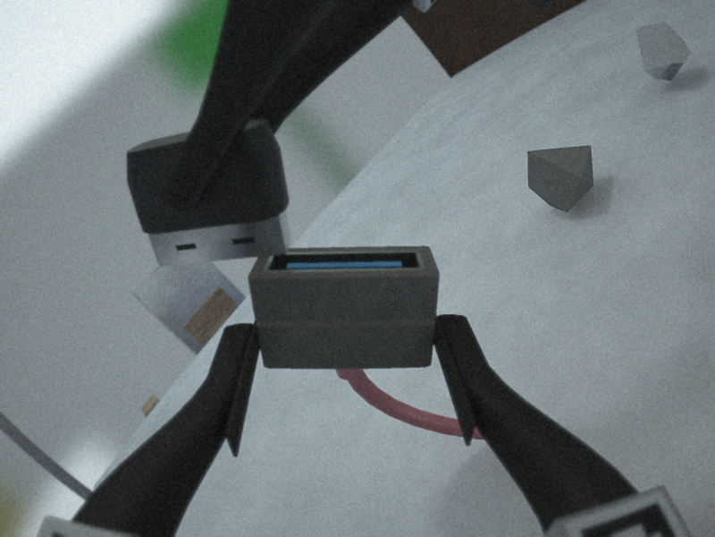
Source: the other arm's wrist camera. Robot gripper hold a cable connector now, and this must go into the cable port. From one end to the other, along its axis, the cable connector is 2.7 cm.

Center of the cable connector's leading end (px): (223, 253)
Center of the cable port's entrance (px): (343, 261)
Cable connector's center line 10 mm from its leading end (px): (212, 211)
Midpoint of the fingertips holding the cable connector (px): (204, 190)
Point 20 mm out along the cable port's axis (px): (340, 165)
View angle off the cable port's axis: 65°
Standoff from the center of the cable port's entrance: 1.5 mm
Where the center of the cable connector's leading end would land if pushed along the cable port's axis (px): (224, 259)

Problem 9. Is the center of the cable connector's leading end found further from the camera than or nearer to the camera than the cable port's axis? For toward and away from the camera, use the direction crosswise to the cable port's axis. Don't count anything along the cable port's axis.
Further

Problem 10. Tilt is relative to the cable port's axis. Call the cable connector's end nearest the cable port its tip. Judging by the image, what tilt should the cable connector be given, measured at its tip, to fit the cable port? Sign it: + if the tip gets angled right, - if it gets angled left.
-5°

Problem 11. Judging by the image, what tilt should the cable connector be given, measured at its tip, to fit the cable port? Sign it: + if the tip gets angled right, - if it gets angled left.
-5°

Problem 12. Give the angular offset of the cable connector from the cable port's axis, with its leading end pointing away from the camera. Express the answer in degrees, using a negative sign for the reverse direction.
4

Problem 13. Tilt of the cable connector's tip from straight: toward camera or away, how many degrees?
Away, 4°

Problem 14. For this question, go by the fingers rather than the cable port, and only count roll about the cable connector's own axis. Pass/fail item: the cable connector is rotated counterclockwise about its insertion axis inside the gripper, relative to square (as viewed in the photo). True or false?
True

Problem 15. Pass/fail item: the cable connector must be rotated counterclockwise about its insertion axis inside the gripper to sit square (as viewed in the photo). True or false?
False

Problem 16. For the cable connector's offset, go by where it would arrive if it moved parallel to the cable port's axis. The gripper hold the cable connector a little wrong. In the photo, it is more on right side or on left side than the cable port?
Left side
